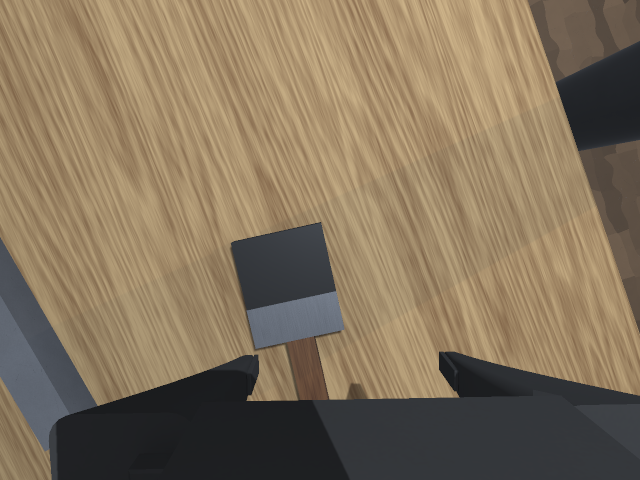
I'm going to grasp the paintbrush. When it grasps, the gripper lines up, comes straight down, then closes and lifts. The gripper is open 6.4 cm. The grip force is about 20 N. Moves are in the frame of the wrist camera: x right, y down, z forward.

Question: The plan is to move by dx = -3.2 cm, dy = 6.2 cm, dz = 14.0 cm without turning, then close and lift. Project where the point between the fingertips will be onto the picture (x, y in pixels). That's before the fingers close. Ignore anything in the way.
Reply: [288, 396]

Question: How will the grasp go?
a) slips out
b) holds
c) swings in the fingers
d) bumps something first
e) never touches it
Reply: b
